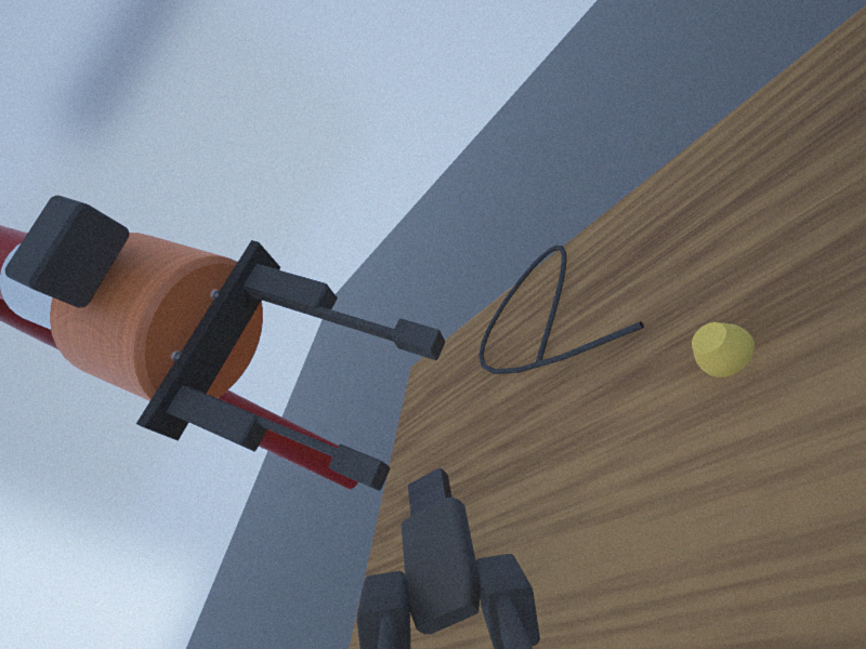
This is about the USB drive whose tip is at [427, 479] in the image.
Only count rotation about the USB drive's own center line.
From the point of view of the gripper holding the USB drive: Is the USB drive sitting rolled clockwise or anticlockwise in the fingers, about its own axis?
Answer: Anticlockwise
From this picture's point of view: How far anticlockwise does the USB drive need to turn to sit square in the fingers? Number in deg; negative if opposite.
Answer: -29
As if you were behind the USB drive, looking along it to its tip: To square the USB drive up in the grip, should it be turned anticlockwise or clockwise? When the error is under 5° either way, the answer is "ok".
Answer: Clockwise
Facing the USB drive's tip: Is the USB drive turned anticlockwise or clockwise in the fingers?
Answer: Clockwise
